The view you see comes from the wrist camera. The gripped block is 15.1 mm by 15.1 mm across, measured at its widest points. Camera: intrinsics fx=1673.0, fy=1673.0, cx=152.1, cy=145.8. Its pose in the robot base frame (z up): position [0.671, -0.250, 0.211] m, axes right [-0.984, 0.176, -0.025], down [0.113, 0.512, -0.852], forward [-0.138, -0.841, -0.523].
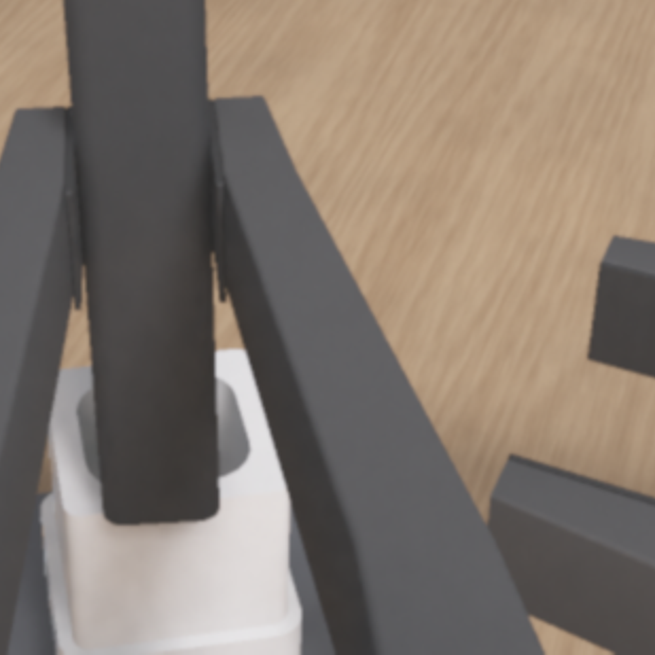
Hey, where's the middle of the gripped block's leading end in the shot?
(160, 484)
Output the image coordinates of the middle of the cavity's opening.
(162, 427)
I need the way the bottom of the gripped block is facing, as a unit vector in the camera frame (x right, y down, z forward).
[0.04, 0.86, 0.52]
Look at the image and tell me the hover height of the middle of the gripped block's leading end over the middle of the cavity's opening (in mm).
1.3 mm
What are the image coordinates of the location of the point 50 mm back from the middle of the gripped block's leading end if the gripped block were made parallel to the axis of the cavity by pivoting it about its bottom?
(150, 159)
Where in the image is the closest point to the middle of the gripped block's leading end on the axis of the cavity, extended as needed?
(162, 420)
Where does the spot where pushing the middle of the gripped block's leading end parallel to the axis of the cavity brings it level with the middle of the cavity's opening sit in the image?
(160, 492)
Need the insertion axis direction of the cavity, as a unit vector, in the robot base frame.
[0.00, 0.00, -1.00]
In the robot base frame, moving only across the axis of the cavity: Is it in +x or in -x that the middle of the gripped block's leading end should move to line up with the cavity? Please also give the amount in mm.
-x, 2.5 mm
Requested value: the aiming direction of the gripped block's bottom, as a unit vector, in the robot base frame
[-0.02, 0.01, -1.00]
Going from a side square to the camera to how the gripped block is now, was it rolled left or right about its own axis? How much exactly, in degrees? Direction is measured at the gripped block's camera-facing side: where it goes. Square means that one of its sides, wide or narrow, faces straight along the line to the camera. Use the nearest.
0°
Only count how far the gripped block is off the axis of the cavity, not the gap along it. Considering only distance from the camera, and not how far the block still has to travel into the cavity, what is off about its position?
It is too close to the camera
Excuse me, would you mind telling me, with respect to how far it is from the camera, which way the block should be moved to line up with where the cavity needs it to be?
Farther from the camera
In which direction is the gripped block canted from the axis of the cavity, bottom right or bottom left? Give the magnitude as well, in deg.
right, 1°
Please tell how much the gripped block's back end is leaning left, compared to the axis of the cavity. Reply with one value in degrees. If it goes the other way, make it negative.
1
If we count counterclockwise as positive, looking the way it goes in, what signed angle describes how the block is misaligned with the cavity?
-7°
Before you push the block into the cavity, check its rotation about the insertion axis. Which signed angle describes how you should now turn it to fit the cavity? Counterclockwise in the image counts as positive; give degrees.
+7°
